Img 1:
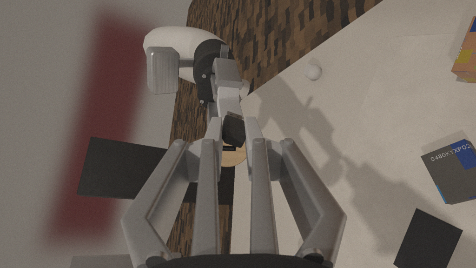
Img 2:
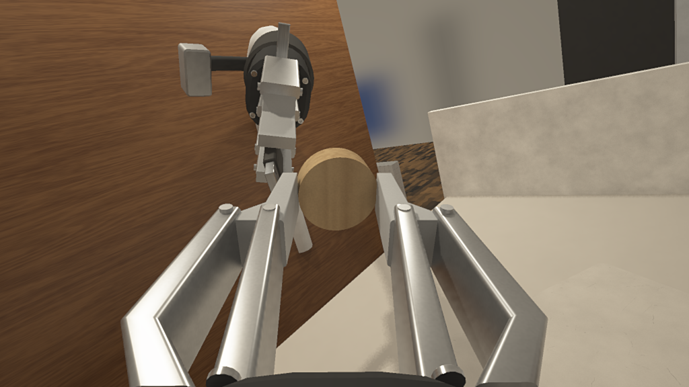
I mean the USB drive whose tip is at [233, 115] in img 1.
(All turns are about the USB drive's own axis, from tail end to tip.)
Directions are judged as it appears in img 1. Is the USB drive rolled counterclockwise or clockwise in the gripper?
Clockwise
